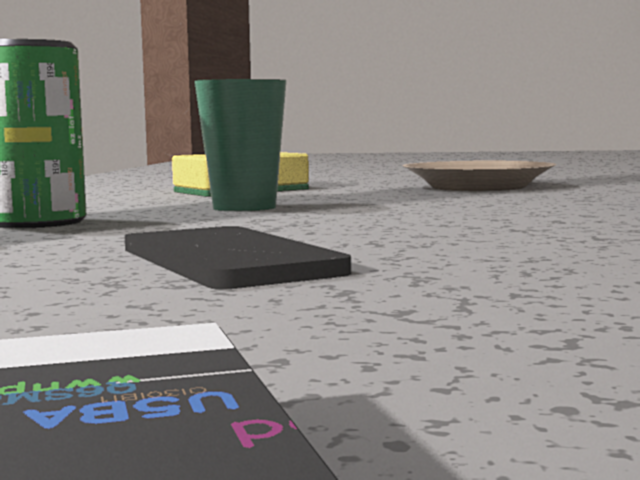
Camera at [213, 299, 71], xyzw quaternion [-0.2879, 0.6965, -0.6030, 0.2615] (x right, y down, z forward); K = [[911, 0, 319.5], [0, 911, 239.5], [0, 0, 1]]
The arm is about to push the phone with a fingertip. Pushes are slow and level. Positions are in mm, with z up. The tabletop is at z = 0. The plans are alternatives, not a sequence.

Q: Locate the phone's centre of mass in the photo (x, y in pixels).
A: [227, 252]

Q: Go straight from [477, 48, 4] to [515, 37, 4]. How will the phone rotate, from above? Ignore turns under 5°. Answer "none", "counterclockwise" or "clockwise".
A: none

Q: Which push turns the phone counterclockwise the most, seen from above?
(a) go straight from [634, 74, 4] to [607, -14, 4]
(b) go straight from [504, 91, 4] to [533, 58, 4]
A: (b)

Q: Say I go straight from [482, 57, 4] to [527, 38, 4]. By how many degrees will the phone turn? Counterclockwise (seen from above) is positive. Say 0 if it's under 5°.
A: 0

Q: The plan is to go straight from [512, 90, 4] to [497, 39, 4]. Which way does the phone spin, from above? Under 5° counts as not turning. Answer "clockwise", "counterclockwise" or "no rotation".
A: counterclockwise

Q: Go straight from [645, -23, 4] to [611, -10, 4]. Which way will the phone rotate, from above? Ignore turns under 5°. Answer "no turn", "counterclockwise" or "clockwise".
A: no turn

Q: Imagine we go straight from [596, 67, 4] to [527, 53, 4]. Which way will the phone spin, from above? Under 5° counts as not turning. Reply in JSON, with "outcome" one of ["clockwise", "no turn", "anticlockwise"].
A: {"outcome": "anticlockwise"}

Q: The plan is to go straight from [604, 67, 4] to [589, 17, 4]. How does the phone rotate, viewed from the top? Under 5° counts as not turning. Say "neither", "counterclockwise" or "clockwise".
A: clockwise

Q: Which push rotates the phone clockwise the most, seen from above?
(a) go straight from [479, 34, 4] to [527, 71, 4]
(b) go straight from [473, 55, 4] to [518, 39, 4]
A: (a)
